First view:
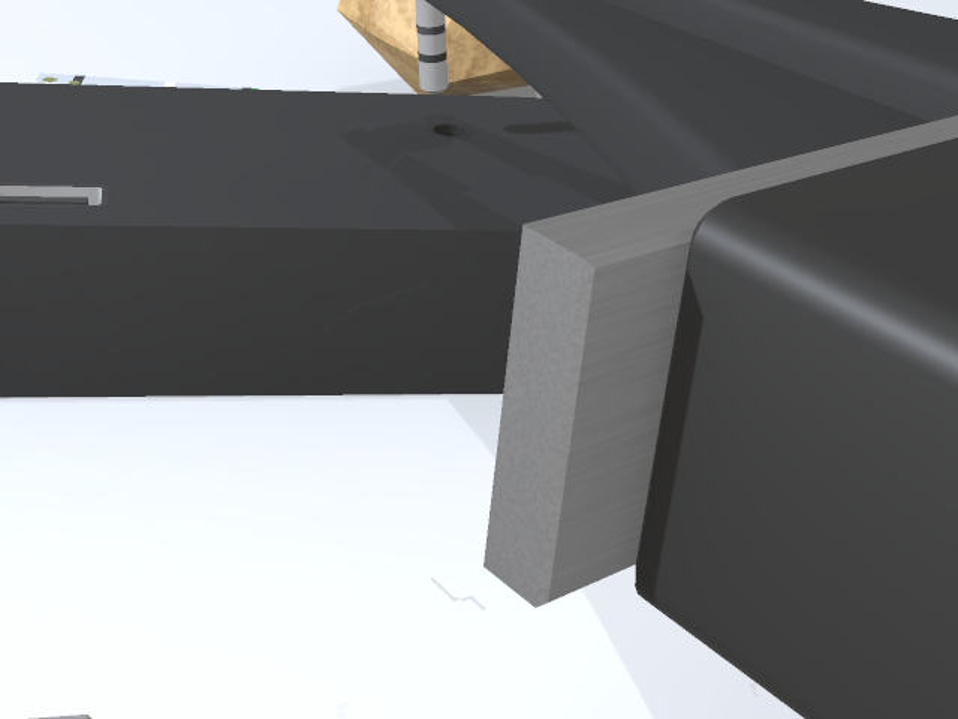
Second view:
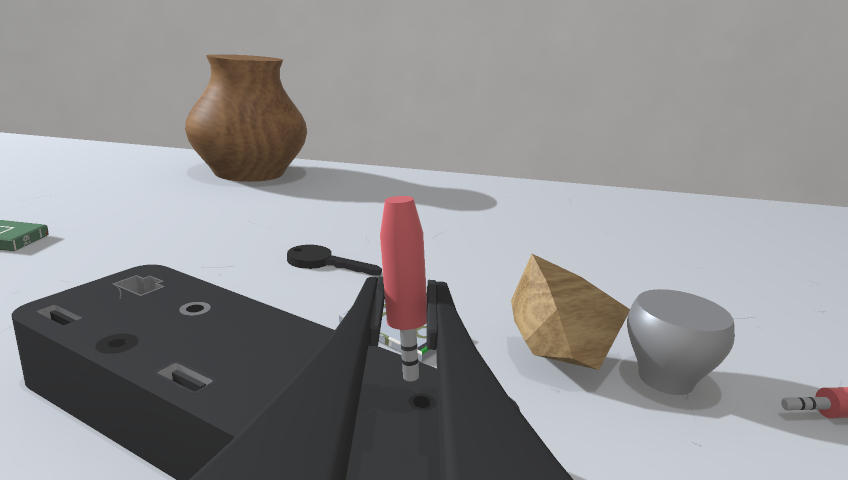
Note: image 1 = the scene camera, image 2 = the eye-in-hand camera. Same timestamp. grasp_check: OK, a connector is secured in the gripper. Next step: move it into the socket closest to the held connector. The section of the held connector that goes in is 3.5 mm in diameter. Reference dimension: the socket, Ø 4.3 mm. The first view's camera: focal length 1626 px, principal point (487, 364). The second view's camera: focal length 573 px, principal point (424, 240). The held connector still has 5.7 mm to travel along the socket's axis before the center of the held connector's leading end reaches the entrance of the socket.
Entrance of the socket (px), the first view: (449, 130)
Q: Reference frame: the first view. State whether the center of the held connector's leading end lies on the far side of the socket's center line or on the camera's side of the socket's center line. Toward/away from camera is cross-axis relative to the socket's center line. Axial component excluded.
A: Camera's side
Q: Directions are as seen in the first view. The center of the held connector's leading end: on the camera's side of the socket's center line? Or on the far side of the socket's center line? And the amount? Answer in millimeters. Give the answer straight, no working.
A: 2 mm to the camera's side
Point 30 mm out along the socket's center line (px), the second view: (432, 278)
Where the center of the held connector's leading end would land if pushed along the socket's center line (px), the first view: (431, 133)
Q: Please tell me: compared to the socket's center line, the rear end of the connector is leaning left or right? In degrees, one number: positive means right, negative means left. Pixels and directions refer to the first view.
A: -7
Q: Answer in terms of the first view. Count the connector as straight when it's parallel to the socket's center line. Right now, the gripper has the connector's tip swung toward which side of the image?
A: Right
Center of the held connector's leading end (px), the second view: (411, 378)
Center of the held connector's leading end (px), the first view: (434, 90)
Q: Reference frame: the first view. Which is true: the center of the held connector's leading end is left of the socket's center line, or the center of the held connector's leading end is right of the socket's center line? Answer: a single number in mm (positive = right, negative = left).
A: -2
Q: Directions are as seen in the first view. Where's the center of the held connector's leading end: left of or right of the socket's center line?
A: Left
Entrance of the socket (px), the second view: (422, 402)
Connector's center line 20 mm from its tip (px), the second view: (405, 294)
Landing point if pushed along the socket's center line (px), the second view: (409, 400)
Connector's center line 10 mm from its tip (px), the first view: (430, 12)
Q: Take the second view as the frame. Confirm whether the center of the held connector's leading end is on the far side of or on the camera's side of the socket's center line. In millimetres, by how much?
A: 0 mm
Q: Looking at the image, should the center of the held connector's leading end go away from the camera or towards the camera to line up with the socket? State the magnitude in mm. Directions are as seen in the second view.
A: 0 mm
